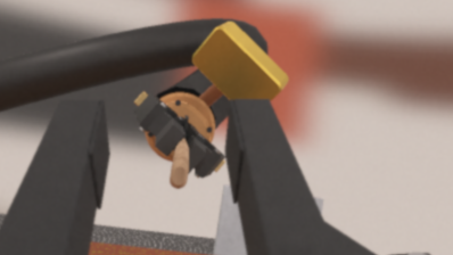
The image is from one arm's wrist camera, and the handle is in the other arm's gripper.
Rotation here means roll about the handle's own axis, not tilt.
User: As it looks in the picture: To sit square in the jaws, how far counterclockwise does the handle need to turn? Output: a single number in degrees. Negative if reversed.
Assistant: -32

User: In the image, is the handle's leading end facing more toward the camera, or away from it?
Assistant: Toward

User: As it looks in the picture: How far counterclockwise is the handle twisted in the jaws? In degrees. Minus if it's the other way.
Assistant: +32

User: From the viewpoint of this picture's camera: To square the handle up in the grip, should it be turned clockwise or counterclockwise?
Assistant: Clockwise

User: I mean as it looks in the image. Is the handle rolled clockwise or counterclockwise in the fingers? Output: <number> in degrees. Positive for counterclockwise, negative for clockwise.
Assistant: +32
